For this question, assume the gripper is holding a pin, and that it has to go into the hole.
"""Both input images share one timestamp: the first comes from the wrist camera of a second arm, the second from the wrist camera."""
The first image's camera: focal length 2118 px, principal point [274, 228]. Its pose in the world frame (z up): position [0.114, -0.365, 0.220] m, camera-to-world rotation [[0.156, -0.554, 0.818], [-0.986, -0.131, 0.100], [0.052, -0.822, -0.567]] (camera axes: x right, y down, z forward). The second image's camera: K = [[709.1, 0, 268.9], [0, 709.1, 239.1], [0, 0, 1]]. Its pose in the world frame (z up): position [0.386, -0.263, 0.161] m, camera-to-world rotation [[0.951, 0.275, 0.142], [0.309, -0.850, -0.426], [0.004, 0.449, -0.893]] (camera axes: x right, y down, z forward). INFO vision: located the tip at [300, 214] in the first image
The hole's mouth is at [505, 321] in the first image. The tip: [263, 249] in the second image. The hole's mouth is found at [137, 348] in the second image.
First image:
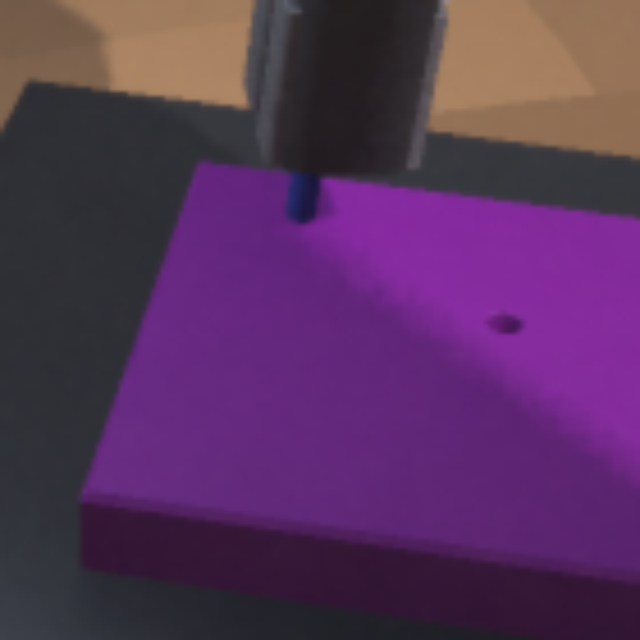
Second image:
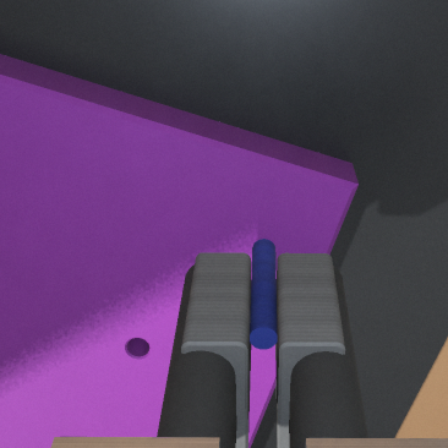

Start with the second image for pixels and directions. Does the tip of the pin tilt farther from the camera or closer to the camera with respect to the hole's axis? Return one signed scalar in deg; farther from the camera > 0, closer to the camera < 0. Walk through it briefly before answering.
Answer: If it were straight, the pin would be seen about 27° from end-on
It's seen about 31° from end-on
Its rear end leans 31 - 27 = 4° farther from the camera, so its tip points closer to the camera
So: -4
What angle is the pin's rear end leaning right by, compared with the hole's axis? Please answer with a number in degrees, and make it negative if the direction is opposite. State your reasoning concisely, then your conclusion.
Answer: Tip at [263, 249]
30 mm back along its center line: [263, 330]
If it were straight, that would be at [263, 322]
The difference has a component of 1.9 px right
At about 5.3 px/mm, that's 1.9 / 5.3 = 0.4 mm
Its rear end leans asin(0.4 / 30) = 1° that way, so its tip points left
So: 1
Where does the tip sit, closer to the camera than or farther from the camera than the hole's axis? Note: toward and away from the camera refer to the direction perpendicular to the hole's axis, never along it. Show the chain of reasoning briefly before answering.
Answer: The second image: tip at [263, 249], hole at [137, 348]
The first image: tip at [300, 214], hole at [505, 321]
Let g be the gap along the axis, d the offset away from the second image's camera, and s the offset to the right in the second image
s ≈ 25.3 mm
In the second image it looks -28.0 mm out along the axis: 0.6 g + 0.8 d - 0.1 s = -28.0
In the first image it looks -36.4 mm across the axis (right is positive): 0.99 d - 0.15 s = -36.4
Solving: g = 1.5 mm, d = -32.9 mm
So: Closer
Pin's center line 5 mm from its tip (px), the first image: [304, 189]
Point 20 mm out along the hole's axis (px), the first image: [519, 218]
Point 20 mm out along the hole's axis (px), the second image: [123, 401]
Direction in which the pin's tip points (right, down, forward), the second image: [0.00, -0.50, 0.86]
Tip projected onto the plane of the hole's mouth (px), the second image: [263, 246]
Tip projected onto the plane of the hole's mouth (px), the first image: [300, 220]
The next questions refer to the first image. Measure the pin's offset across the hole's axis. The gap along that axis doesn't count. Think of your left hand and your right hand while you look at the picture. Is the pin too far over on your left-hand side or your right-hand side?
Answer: It's too far over on the left-hand side.
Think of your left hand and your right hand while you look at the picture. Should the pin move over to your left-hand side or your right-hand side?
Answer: It should move over to the right-hand side.
